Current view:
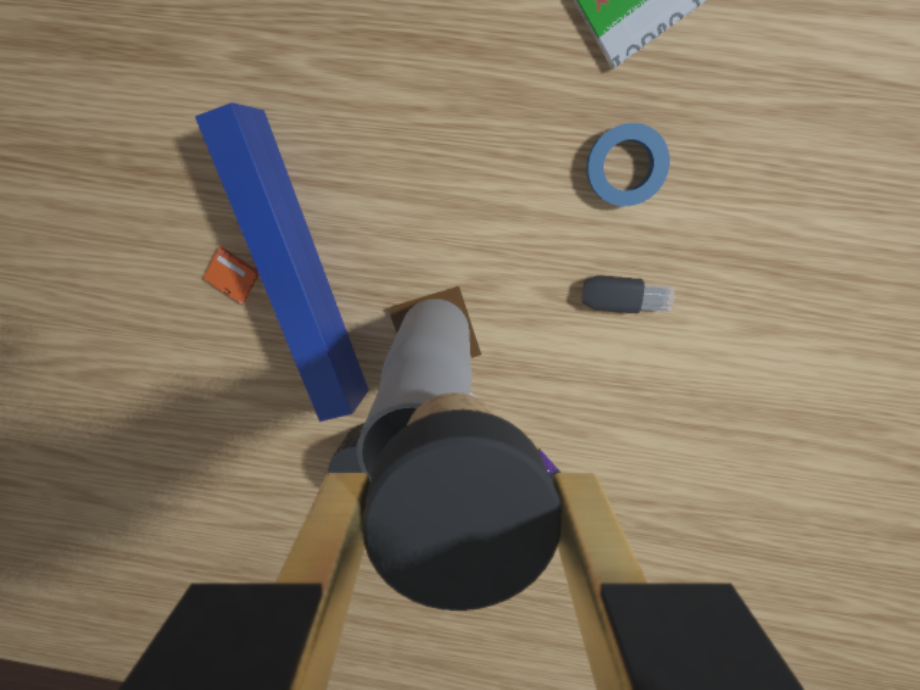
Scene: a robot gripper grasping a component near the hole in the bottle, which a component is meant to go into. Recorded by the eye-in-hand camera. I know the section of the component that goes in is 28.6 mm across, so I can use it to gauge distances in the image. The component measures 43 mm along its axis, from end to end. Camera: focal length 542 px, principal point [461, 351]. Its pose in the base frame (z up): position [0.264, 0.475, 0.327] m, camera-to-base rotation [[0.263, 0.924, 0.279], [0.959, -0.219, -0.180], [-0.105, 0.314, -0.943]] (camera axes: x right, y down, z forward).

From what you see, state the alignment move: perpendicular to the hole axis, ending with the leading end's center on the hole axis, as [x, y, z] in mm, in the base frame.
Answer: [4.7, -13.6, 1.5]

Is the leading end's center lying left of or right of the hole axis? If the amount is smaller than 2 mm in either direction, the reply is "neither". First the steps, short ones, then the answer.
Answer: Leading end at [453, 437], hole at [412, 454]
Gap along the axis ≈ 6.1 mm
Pushed straight in, it lands at [454, 428]
Its miss has a component of 38.2 px right
Scale that way ≈ 3.5 px/mm
Offset = 38.2 / 3.5 = 10.9 mm
So: Right

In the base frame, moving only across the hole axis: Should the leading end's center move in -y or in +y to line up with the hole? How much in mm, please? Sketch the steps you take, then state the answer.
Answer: Move right ≈ -10.9 mm, along [0.37, 0.92, -0.10]
Move away from the camera ≈ 9.5 mm, along [0.93, -0.37, 0.05]
y: -10.9 × 0.92 + 9.5 × -0.37 = -13.5 mm
So: 13.5 mm -y

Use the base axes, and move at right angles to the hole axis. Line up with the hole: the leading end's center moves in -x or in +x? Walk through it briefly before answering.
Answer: Move right ≈ -10.9 mm, along [0.37, 0.92, -0.10]
Move away from the camera ≈ 9.5 mm, along [0.93, -0.37, 0.05]
x: -10.9 × 0.37 + 9.5 × 0.93 = 4.8 mm
So: +x

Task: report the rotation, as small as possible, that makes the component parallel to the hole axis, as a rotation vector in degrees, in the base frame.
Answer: [3, -1, 0]

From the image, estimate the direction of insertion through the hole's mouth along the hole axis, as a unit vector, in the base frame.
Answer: [0.01, -0.11, -0.99]

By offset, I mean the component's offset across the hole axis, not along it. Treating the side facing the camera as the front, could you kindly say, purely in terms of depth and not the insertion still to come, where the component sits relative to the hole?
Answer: In front of it
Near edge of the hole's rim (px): [417, 408]
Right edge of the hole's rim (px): [462, 459]
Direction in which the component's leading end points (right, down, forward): [-0.06, -0.28, 0.96]
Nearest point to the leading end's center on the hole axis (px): [410, 464]
